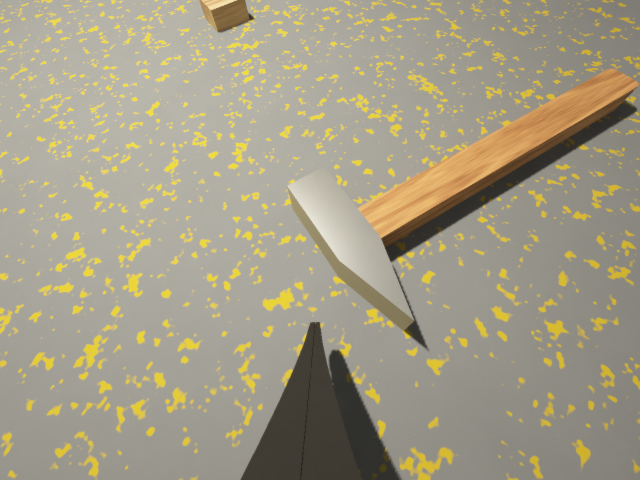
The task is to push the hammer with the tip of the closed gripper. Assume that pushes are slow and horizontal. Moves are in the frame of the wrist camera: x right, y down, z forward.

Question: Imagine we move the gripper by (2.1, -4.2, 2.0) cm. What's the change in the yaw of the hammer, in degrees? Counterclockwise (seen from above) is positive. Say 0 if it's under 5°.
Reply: 0

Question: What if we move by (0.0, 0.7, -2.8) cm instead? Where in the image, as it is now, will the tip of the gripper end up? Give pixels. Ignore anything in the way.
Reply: (314, 365)

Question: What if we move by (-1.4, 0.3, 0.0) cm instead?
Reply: (288, 334)

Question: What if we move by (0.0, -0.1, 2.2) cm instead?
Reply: (316, 316)

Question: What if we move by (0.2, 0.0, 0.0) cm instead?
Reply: (319, 328)

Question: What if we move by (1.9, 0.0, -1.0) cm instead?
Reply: (355, 334)

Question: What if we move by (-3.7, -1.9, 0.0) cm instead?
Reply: (242, 292)

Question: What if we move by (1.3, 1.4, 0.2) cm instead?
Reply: (341, 354)
